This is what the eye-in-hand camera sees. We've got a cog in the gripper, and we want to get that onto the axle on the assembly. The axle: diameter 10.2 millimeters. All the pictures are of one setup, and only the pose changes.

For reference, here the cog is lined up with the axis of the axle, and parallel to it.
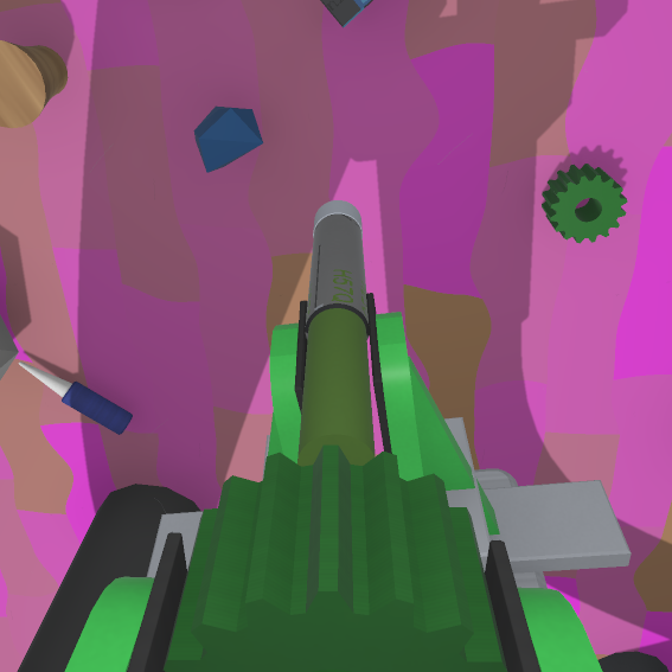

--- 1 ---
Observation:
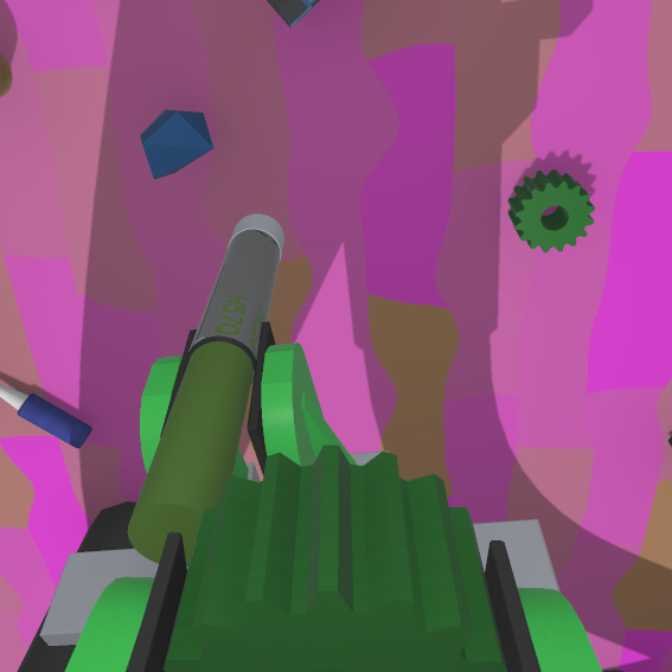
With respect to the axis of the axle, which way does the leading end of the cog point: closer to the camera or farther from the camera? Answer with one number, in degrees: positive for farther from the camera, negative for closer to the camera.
0
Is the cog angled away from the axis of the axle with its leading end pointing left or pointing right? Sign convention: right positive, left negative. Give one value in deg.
0
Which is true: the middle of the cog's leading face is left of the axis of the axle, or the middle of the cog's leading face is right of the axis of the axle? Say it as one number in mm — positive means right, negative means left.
18
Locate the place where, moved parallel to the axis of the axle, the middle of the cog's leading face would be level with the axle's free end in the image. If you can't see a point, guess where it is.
x=336, y=549
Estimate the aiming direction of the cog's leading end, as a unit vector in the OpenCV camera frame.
[0.03, -0.43, 0.90]

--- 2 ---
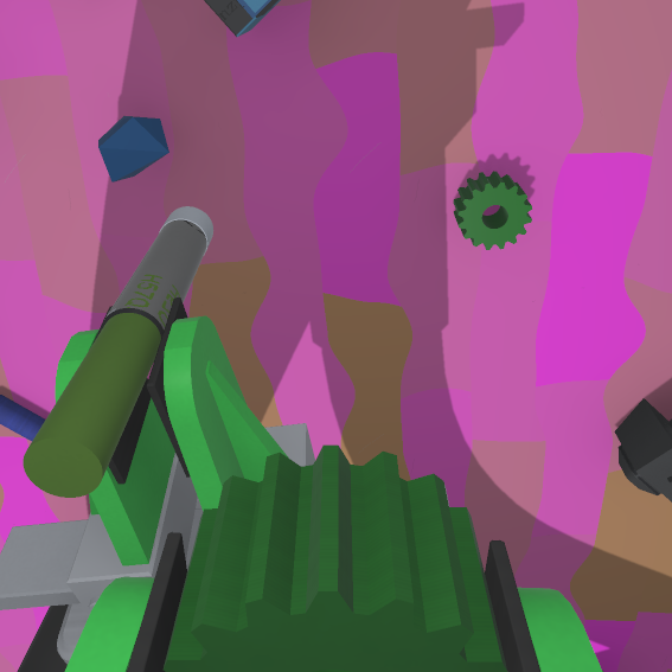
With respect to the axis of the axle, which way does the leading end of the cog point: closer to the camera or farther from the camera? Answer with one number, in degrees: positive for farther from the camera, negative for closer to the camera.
-1
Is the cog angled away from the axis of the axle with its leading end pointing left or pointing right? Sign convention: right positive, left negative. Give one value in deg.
1
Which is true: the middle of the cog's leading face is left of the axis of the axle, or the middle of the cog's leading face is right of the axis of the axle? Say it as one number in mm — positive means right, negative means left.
34
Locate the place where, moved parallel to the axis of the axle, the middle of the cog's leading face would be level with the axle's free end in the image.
x=334, y=474
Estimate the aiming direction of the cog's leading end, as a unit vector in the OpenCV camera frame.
[0.03, -0.43, 0.90]

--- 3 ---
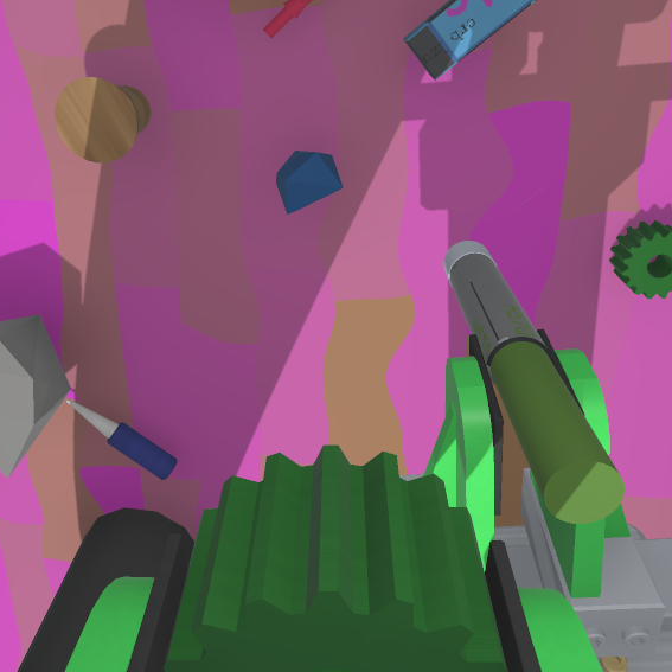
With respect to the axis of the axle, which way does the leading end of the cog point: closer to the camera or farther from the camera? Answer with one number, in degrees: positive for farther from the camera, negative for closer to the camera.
-5
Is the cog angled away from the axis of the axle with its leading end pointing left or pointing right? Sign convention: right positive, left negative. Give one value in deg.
1
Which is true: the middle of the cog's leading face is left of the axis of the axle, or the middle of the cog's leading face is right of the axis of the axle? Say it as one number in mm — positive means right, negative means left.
-30
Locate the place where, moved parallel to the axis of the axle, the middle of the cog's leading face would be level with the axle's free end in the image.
x=337, y=474
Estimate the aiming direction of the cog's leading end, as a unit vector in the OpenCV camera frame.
[0.03, -0.43, 0.90]

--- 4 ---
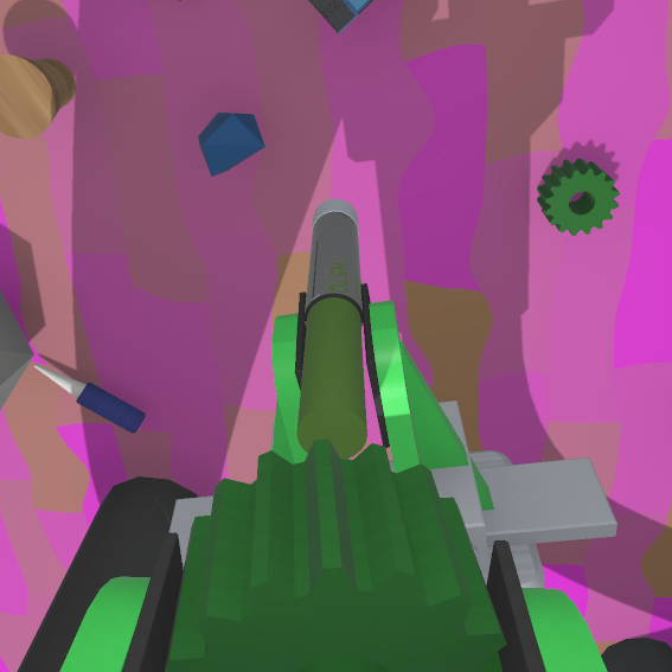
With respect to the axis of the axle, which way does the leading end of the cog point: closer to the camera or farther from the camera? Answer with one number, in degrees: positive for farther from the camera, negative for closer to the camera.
5
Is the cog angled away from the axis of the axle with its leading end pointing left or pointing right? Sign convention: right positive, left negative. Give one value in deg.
-5
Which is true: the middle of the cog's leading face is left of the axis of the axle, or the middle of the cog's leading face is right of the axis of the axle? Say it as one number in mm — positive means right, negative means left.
0
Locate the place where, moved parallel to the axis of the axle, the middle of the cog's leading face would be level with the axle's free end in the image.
x=330, y=423
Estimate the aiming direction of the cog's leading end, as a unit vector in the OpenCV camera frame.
[-0.05, -0.35, 0.94]

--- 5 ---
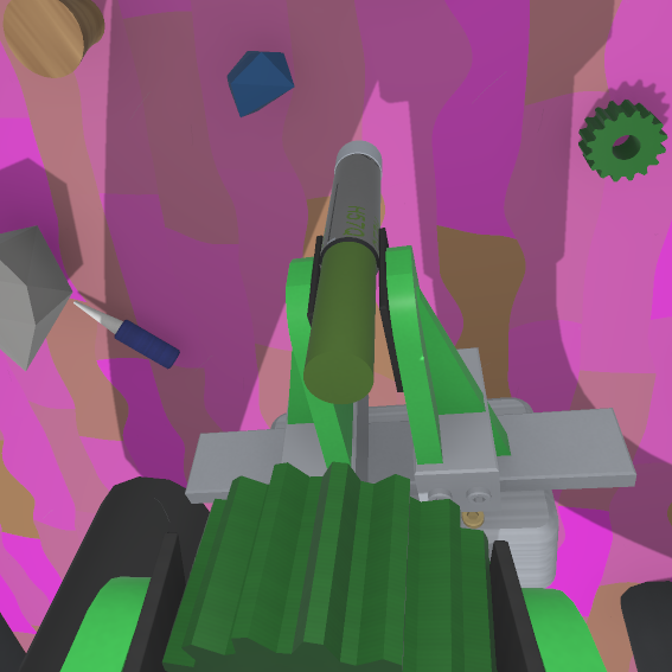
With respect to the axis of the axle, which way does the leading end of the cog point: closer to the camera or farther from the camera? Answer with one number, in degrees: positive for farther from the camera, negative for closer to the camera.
-6
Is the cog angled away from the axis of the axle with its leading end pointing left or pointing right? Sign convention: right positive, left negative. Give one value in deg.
4
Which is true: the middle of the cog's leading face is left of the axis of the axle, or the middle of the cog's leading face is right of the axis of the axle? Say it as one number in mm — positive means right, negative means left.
3
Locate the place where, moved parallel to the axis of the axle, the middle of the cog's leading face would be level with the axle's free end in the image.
x=355, y=387
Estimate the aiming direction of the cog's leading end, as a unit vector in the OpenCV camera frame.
[0.16, -0.58, 0.80]

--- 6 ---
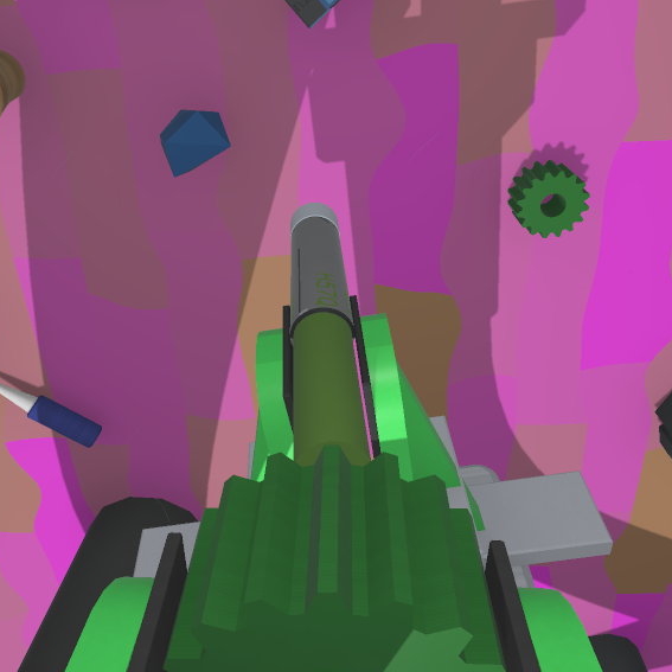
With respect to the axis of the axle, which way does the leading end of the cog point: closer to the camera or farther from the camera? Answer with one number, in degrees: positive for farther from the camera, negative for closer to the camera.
0
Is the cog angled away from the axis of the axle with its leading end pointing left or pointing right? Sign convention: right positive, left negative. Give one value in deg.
4
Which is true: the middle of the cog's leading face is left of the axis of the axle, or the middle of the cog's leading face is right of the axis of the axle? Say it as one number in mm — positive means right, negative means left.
0
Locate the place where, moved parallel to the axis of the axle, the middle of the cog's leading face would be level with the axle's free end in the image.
x=331, y=472
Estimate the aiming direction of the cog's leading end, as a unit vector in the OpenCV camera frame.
[0.04, -0.43, 0.90]
